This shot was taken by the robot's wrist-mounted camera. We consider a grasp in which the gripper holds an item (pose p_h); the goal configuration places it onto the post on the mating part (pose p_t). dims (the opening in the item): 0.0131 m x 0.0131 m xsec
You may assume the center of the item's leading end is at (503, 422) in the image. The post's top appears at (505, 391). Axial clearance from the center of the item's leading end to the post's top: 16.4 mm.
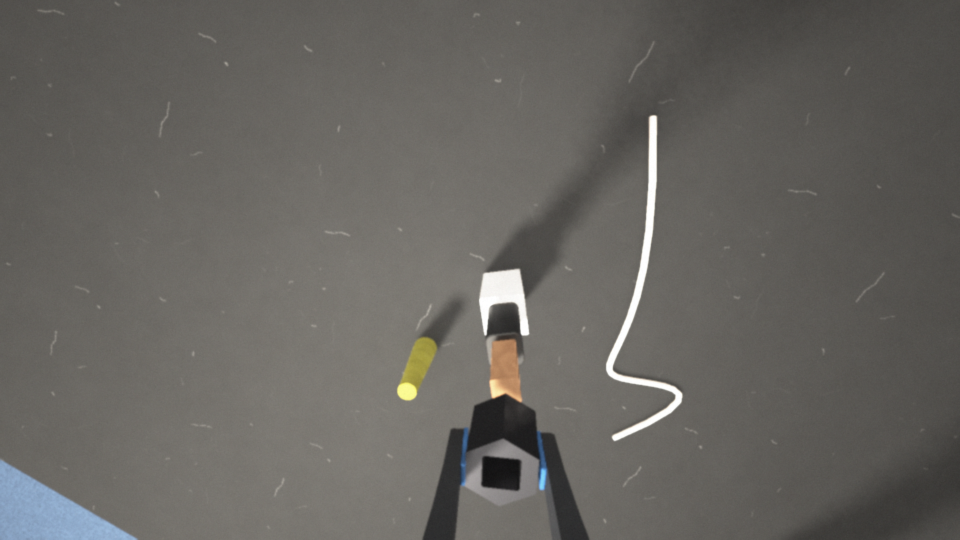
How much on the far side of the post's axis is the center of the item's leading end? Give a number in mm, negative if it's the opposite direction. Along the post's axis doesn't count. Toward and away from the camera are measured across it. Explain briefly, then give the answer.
Leading end at (503, 422), post at (505, 391)
Gap along the axis ≈ 16.4 mm
Pushed straight on, it lands at (503, 397)
Its miss has a component of 6.3 px away from the camera
Scale that way ≈ 1.95 px/mm
Offset = 6.3 / 1.95 = 3.2 mm
Final answer: 3.2

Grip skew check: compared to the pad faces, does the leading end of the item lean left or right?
right

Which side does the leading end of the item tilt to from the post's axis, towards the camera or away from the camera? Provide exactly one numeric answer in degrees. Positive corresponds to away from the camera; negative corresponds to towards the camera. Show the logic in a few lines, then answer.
Leading end at (503, 422)
20 mm back along its center line: (501, 461)
If it were straight, that would be at (504, 462)
The difference has a component of 0.5 px towards the camera
At about 2.34 px/mm, that's 0.5 / 2.34 = 0.2 mm
Its back end leans asin(0.2 / 20) = 1° that way, so its leading end points away from the camera
Final answer: 1

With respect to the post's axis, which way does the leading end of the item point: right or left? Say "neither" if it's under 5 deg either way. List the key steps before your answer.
Leading end at (503, 422)
20 mm back along its center line: (501, 461)
If it were straight, that would be at (504, 462)
The difference has a component of 2.4 px left
At about 2.88 px/mm, that's 2.4 / 2.88 = 0.8 mm
Its back end leans asin(0.8 / 20) = 2° that way, so its leading end points right
Final answer: neither

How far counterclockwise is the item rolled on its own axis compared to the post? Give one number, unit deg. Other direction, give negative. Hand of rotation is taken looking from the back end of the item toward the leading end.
-10

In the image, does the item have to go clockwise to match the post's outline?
No.

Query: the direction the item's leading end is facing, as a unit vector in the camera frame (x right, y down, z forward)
[0.10, -0.27, 0.96]

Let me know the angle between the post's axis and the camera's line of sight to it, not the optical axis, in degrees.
35

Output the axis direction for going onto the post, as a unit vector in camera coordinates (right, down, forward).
[0.06, -0.28, 0.96]

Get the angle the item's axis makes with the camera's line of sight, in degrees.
39

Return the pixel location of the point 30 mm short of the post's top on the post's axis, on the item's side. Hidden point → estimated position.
(506, 441)

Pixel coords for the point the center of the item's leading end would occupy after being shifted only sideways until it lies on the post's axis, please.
(506, 416)
